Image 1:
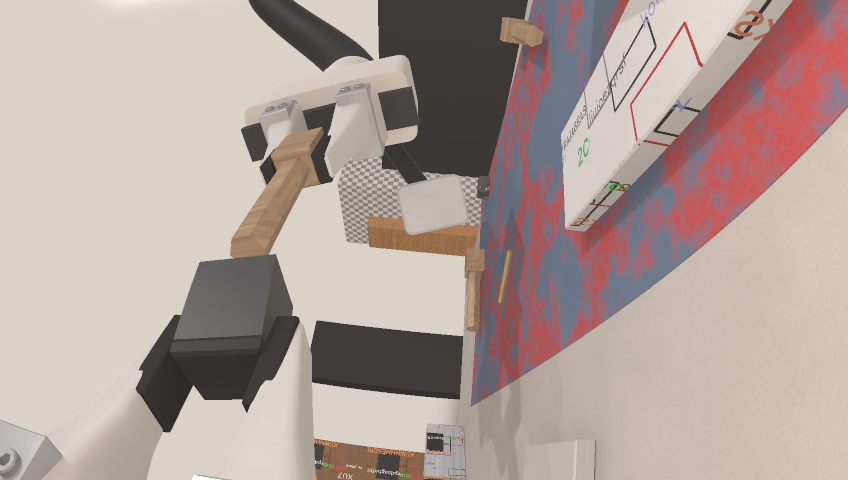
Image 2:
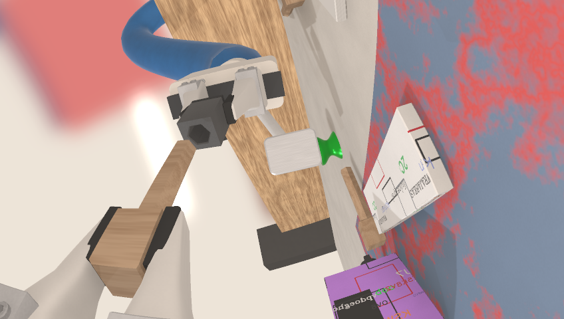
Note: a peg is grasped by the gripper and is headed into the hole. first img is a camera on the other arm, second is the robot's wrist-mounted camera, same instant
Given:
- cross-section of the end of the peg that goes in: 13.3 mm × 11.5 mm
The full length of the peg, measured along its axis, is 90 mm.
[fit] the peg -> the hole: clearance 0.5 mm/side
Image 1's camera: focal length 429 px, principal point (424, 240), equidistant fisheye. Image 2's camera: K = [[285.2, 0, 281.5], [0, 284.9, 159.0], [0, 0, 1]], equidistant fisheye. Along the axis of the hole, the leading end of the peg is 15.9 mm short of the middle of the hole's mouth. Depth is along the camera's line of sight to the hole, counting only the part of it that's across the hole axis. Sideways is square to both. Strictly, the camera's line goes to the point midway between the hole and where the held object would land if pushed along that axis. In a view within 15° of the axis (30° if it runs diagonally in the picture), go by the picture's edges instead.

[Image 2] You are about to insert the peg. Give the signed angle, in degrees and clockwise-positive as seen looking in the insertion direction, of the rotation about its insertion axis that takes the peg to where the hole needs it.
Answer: -9°

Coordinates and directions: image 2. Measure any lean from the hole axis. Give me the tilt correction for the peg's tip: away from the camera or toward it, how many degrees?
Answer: Toward the camera, 9°

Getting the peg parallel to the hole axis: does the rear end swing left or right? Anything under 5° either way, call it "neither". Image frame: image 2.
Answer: neither

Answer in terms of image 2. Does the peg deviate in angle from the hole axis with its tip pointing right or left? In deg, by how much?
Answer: 0°
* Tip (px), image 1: (247, 252)
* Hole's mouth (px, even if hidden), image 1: (247, 285)
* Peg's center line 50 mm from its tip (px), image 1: (288, 182)
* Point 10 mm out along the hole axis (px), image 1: (252, 261)
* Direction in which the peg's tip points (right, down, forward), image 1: [0.01, 0.54, -0.84]
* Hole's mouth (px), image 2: (198, 134)
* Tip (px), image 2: (185, 149)
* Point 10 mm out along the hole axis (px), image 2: (193, 144)
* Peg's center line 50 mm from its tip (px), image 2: (157, 205)
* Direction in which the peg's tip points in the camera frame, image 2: [-0.05, -0.49, 0.87]
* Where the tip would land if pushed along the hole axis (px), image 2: (193, 134)
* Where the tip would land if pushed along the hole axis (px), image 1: (238, 288)
